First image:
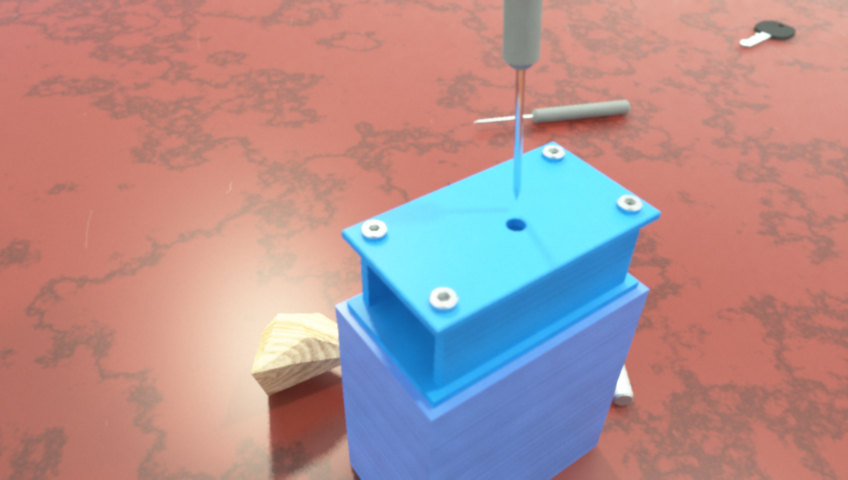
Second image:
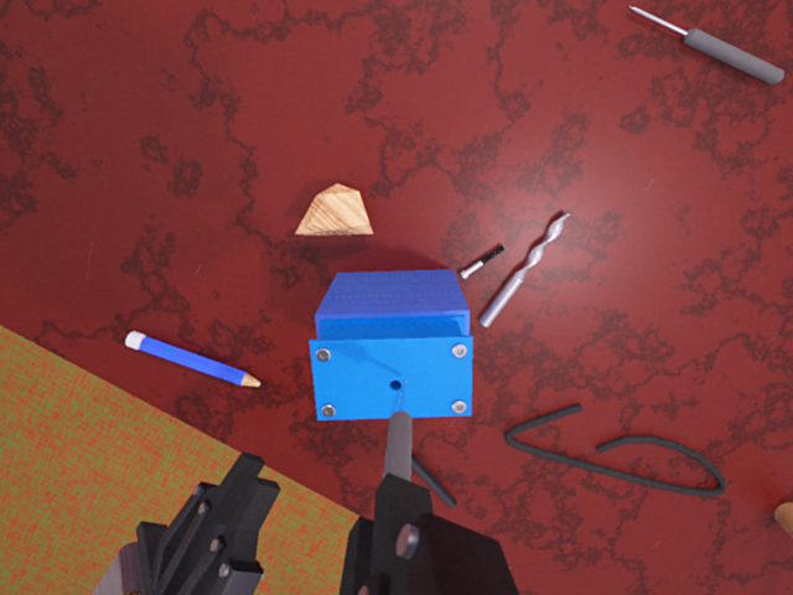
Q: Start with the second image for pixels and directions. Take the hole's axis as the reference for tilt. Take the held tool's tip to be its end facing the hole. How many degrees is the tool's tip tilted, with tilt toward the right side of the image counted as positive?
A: 1.8°

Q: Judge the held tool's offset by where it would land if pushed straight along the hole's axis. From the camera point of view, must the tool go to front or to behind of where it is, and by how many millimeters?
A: To behind, 5 mm

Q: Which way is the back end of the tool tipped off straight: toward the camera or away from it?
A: The back end is tipped toward the camera.

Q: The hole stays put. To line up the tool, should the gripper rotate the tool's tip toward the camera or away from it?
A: Rotate the tip 5.2° toward the camera.

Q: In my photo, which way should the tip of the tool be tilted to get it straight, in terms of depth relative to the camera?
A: Toward the camera

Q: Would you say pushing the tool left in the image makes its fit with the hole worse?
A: No

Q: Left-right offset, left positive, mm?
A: -4 mm

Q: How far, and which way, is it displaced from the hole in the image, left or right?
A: 4 mm right
